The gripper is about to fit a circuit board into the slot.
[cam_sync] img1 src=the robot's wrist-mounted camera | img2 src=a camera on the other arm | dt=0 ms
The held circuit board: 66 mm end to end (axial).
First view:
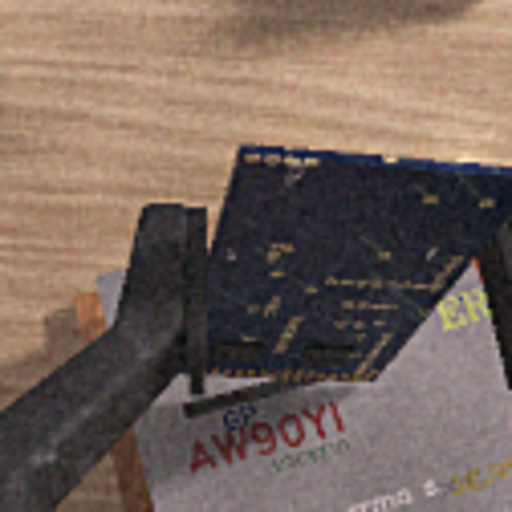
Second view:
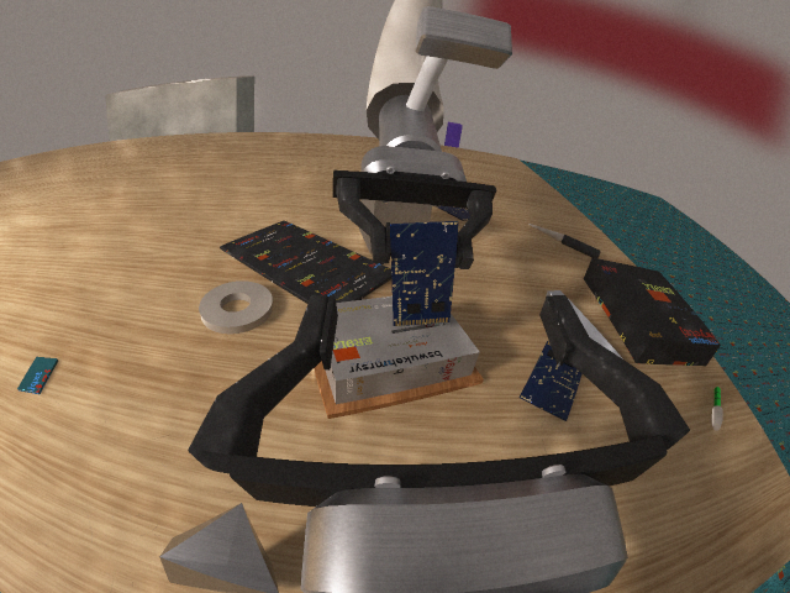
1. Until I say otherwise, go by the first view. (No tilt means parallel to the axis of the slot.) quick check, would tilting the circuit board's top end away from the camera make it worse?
yes
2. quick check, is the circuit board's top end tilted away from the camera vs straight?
yes
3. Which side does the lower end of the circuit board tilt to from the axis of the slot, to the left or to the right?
Left
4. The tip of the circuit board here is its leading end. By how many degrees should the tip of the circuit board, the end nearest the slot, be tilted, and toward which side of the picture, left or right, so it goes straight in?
7.4° to the right
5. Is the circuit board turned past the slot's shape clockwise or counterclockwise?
clockwise
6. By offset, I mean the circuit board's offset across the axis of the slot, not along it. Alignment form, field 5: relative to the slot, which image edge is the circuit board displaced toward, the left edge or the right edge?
Left edge
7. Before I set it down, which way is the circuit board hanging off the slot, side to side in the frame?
Left
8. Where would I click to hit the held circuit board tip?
(277, 374)
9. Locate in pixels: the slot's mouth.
(282, 385)
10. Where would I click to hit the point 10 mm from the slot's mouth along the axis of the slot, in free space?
(285, 367)
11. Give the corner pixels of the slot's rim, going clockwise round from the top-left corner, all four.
(181, 404), (374, 350), (379, 364), (186, 419)
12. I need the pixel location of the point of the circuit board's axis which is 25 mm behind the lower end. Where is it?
(310, 316)
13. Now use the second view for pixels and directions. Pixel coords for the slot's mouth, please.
(418, 327)
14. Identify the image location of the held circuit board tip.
(421, 323)
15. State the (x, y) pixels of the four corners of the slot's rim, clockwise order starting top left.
(390, 330), (443, 322), (445, 324), (392, 333)
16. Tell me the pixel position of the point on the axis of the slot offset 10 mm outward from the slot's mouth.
(421, 314)
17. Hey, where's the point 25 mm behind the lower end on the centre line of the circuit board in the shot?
(422, 290)
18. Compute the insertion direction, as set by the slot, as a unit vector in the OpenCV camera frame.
[-0.11, 0.81, 0.57]
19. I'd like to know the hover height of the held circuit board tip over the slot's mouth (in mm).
4
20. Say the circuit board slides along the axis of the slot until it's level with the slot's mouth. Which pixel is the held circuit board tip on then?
(420, 328)
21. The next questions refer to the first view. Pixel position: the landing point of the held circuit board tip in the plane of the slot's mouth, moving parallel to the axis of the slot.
(276, 381)
